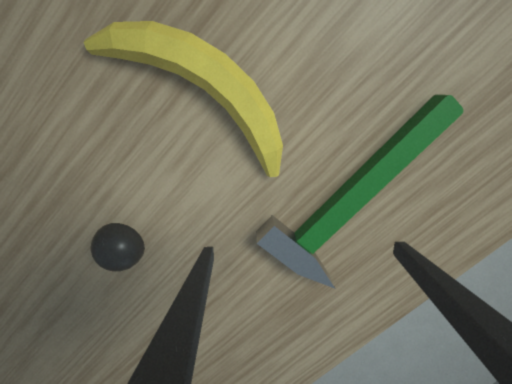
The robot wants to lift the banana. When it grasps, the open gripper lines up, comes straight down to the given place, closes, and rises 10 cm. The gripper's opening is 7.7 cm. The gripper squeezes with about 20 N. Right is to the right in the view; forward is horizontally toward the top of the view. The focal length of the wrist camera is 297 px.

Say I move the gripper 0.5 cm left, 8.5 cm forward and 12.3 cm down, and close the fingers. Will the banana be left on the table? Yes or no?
Yes

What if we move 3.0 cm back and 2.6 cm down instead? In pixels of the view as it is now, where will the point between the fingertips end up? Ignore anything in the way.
(292, 272)

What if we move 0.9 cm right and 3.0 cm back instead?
(318, 306)

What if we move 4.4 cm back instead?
(299, 330)

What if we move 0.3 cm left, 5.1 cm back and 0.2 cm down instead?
(292, 336)

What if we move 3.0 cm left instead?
(234, 251)

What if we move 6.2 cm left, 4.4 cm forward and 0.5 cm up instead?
(138, 152)

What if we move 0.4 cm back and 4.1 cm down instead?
(290, 217)

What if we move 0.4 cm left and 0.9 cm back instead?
(293, 268)
